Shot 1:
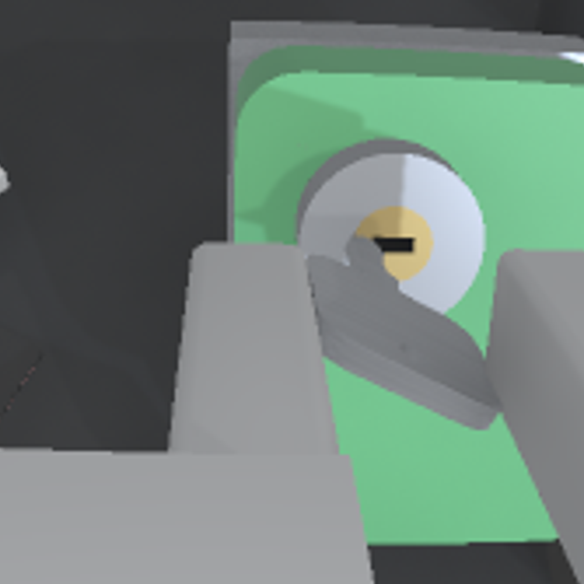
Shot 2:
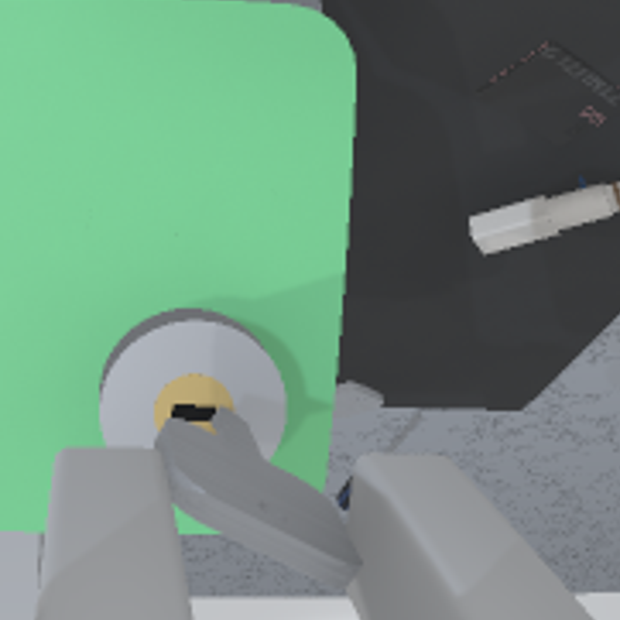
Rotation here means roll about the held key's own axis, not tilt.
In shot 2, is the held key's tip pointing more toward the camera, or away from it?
Away
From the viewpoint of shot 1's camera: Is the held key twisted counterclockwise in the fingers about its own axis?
No
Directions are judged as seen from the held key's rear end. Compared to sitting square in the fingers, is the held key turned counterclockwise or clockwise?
Clockwise
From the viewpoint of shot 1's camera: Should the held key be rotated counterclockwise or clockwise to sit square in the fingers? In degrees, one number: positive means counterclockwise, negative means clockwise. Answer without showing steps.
+26
